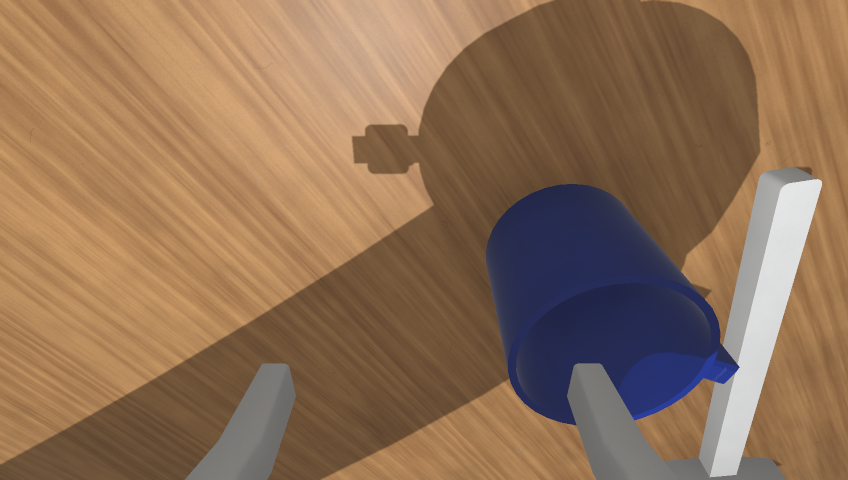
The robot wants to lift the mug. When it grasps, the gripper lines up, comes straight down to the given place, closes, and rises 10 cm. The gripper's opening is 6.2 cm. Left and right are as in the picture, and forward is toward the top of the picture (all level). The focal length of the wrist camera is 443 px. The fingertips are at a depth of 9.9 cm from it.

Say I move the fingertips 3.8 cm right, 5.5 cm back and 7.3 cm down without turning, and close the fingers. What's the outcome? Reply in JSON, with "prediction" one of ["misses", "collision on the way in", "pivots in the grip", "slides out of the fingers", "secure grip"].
{"prediction": "secure grip"}

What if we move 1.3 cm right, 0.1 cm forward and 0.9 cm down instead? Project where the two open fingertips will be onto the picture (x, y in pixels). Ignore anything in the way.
(357, 350) and (618, 349)

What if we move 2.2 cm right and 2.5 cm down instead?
(399, 310) and (628, 309)

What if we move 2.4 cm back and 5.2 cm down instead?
(342, 312) and (517, 312)

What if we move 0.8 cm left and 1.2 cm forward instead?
(246, 340) and (542, 340)

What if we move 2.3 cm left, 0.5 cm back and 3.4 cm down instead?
(247, 303) and (456, 302)

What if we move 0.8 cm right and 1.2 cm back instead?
(335, 416) and (597, 416)

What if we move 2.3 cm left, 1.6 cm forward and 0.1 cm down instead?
(170, 323) and (469, 323)
